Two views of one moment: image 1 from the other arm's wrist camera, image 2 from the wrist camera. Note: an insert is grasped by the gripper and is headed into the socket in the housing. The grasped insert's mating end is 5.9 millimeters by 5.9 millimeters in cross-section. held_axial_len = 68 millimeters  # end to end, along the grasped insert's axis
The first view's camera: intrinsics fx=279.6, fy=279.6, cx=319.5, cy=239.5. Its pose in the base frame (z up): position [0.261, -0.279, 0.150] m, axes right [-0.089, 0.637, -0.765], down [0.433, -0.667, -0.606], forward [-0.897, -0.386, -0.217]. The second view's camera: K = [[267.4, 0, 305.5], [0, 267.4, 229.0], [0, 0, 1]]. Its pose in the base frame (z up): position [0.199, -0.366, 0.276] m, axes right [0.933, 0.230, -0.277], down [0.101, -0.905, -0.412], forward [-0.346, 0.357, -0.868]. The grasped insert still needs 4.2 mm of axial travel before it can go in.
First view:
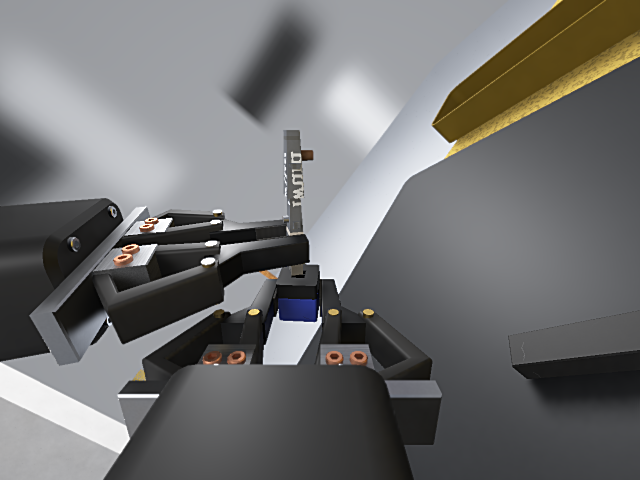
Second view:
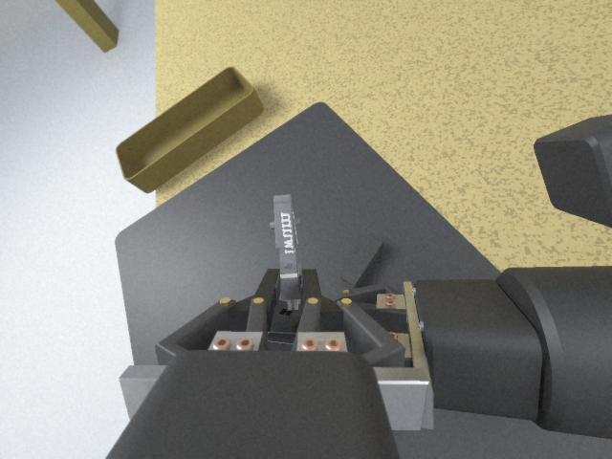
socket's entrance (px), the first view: [298, 274]
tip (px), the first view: [296, 272]
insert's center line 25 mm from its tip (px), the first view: [294, 226]
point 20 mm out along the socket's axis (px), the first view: [297, 240]
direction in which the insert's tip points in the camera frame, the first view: [0.00, 0.93, 0.36]
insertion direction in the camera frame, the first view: [0.01, 0.90, 0.43]
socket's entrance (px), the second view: [286, 311]
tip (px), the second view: [293, 307]
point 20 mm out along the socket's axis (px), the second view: [285, 282]
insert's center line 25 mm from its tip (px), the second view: [289, 269]
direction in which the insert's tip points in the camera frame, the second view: [0.08, 0.96, 0.26]
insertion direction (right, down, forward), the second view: [0.00, 0.96, 0.29]
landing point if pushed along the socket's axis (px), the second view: [293, 313]
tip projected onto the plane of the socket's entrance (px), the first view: [296, 279]
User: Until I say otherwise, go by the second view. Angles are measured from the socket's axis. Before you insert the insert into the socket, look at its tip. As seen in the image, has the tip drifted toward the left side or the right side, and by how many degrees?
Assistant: The right side, 4 degrees
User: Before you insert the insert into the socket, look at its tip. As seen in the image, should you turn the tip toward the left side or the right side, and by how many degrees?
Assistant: The left side, 4 degrees
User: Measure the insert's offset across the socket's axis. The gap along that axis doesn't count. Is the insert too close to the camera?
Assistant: Yes.
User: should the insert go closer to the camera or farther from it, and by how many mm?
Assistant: farther from the camera, 2.4 mm
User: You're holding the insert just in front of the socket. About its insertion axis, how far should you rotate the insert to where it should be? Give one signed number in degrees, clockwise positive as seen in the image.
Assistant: +20°
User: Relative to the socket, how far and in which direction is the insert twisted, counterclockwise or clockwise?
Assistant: It's twisted 20° counterclockwise.
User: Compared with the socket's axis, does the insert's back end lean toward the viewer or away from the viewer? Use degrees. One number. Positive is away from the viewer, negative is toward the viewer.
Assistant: 2
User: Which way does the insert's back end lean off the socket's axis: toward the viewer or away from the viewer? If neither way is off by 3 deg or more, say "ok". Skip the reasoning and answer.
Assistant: ok
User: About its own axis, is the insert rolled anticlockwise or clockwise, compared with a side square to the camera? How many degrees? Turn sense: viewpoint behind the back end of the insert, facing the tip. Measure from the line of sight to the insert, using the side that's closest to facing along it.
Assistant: Hard to tell from this view: somewhere between 41 deg clockwise and 1 deg anticlockwise. I'd look again from closer, or from another side.
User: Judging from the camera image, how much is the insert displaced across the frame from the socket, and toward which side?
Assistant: 4.4 mm toward the right
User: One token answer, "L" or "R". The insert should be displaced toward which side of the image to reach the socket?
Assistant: L
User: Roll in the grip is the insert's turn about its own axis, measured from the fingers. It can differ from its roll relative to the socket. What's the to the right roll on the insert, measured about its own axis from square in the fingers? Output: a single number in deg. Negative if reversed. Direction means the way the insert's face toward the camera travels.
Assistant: 0
